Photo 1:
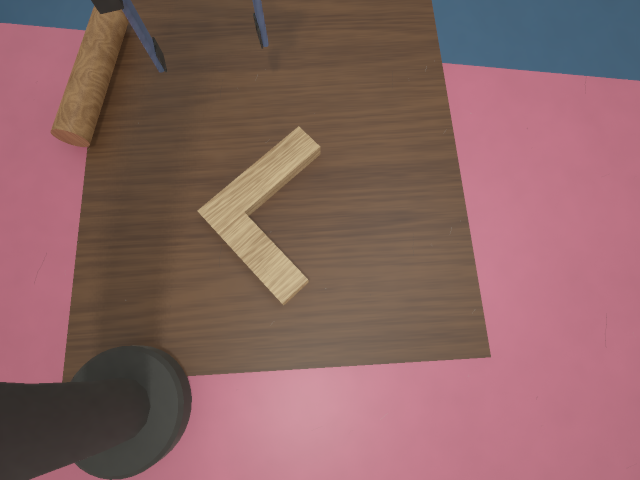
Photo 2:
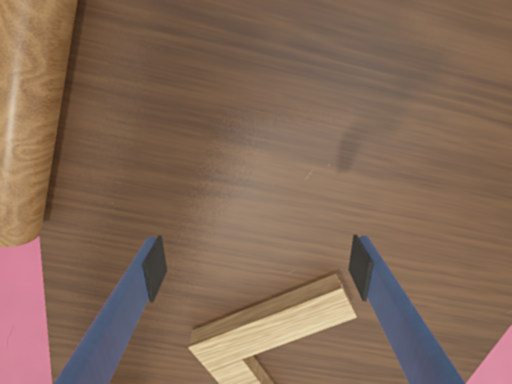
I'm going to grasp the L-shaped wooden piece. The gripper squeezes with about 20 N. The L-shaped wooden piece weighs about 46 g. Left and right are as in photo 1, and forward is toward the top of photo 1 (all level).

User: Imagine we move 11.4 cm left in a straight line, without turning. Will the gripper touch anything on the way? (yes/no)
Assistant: no
